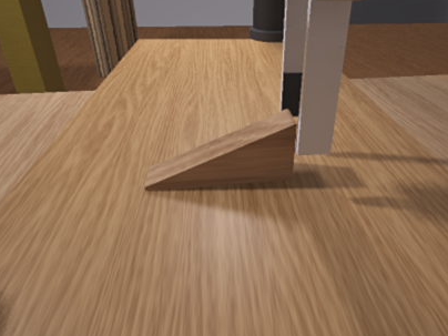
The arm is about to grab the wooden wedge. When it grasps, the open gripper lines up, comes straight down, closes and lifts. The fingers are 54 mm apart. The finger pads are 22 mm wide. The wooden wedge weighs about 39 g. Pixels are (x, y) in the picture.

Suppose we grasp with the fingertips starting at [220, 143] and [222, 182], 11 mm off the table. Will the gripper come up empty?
No.
